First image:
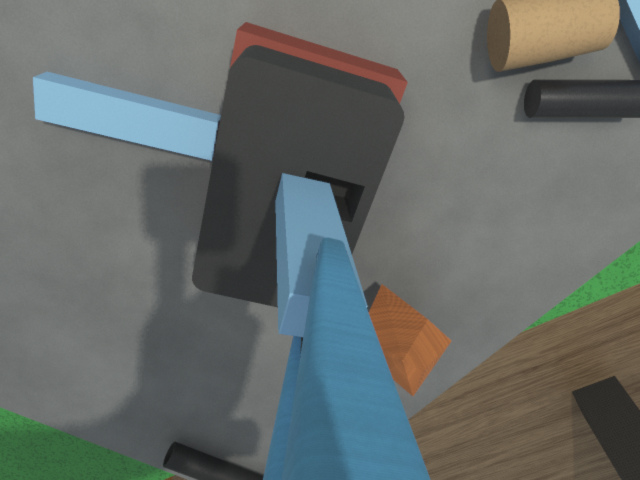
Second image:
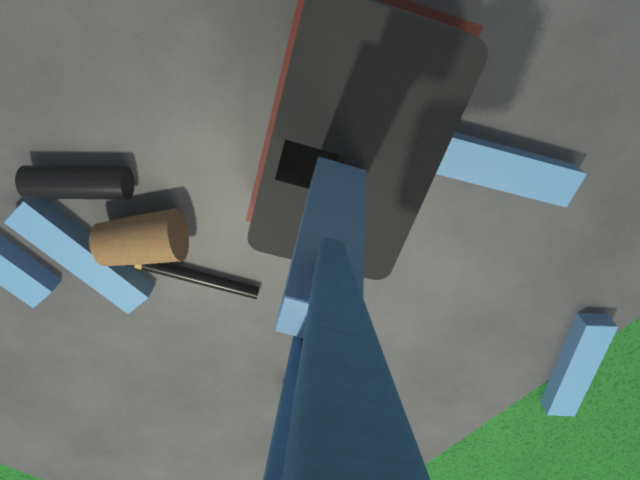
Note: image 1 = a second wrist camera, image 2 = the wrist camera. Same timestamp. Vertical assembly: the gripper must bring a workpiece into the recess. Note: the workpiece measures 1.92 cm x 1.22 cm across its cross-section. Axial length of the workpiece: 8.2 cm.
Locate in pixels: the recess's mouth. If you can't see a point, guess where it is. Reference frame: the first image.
(329, 197)
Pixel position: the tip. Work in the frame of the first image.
(302, 192)
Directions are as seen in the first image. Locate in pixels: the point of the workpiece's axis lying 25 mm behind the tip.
(306, 219)
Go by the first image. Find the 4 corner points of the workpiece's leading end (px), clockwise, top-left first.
(282, 172), (329, 183), (321, 210), (275, 200)
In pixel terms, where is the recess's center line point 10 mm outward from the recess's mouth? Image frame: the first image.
(330, 208)
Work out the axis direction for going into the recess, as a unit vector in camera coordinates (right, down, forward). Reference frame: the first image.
[-0.01, -0.52, 0.86]
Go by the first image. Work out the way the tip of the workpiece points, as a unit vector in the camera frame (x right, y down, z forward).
[-0.09, -0.47, 0.88]
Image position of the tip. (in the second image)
(338, 176)
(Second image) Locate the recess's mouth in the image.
(309, 168)
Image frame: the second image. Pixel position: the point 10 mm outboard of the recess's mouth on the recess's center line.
(309, 178)
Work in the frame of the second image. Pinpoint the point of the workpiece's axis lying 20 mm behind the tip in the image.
(334, 201)
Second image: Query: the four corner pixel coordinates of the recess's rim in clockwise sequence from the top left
(285, 139), (346, 156), (333, 195), (274, 179)
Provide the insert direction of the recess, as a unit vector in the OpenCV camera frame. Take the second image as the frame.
[0.01, -0.51, 0.86]
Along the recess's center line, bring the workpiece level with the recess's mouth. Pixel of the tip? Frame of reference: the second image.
(337, 175)
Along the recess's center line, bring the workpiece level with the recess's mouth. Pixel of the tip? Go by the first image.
(302, 190)
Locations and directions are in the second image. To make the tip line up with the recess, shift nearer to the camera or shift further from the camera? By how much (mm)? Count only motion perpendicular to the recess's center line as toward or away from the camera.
3.0 mm nearer
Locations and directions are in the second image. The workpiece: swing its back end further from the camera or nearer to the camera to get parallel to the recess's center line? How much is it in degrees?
3° nearer
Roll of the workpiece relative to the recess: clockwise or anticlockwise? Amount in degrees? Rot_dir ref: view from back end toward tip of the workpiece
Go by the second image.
1° anticlockwise
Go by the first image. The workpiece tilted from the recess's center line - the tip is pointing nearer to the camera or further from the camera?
Further
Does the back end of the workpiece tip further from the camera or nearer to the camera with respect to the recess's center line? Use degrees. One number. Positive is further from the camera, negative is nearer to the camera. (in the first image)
-3
